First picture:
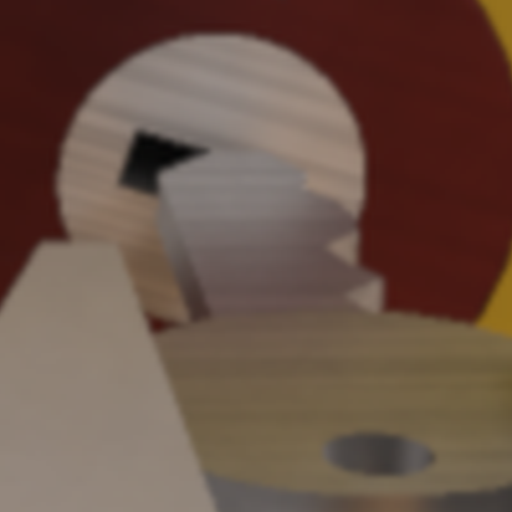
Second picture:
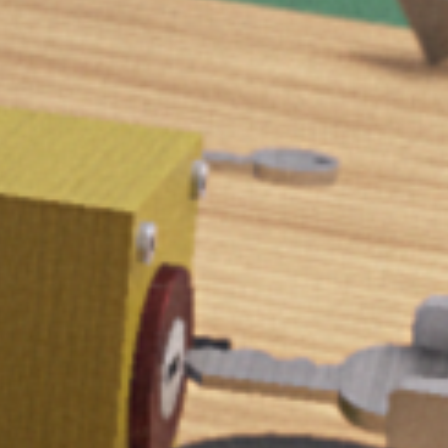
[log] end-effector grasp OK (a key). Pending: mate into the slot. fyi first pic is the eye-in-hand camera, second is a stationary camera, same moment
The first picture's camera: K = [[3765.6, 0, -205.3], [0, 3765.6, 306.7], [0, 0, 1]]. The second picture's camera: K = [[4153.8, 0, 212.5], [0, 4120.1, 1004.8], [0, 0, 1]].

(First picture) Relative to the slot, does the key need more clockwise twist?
Yes.
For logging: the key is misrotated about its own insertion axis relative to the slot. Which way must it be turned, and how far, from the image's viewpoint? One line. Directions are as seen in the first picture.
clockwise 17 degrees
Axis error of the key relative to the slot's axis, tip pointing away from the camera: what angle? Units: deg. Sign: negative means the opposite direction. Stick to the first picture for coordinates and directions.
-1
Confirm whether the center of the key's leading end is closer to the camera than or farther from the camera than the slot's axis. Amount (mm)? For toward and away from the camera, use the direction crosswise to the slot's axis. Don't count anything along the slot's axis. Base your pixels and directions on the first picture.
closer, 0.4 mm
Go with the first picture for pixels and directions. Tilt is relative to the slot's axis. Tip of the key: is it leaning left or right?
Left.
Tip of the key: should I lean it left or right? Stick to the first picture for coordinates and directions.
Right.
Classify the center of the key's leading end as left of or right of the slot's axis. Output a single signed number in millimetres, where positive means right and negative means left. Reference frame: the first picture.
1.1
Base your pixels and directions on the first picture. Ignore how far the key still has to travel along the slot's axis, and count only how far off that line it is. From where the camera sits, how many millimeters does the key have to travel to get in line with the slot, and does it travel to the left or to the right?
1.1 mm, to the left
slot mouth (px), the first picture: (211, 181)
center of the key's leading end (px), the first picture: (236, 177)
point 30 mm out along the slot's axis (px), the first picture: (285, 431)
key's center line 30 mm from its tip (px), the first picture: (348, 437)
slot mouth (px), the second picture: (172, 369)
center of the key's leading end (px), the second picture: (184, 362)
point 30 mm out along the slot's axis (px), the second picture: (386, 399)
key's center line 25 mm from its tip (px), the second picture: (363, 385)
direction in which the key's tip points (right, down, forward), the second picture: [-0.98, -0.14, 0.11]
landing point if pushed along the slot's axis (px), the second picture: (174, 361)
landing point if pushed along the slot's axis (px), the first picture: (233, 167)
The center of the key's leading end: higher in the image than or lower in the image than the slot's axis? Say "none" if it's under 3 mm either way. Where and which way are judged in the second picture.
none
